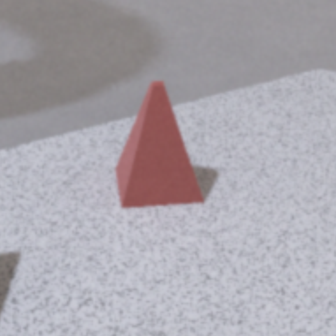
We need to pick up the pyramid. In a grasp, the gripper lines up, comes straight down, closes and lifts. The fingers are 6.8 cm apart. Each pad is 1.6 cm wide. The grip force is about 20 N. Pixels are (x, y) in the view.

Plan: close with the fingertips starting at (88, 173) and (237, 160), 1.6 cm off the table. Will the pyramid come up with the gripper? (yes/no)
yes
